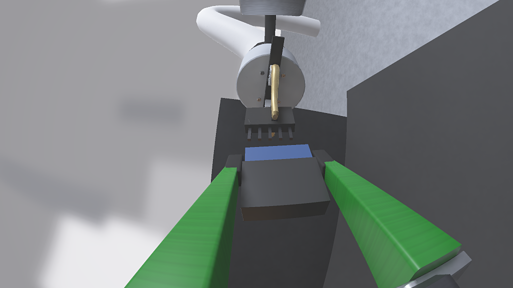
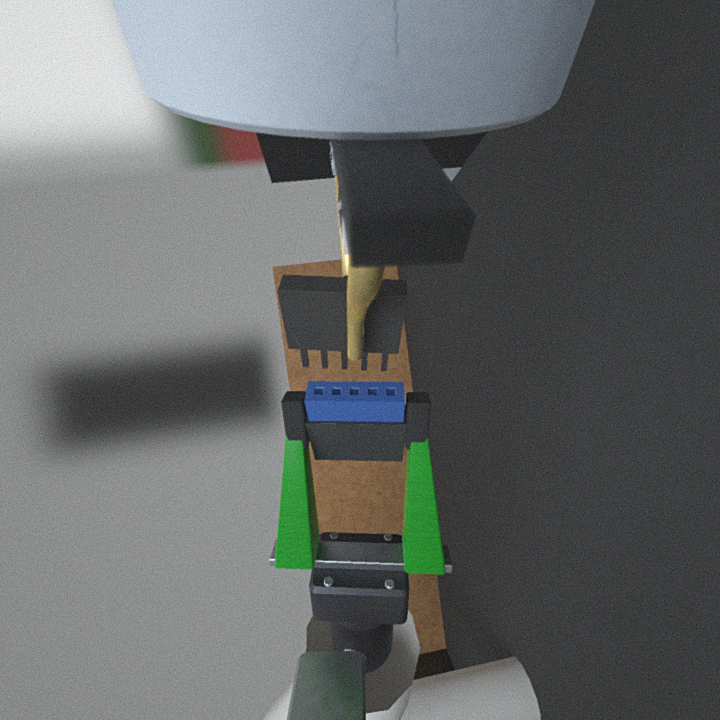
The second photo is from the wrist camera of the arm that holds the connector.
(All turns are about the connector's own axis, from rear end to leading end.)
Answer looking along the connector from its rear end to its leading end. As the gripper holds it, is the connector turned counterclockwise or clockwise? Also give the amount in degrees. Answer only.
clockwise, 9 degrees
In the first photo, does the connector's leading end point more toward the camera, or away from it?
toward
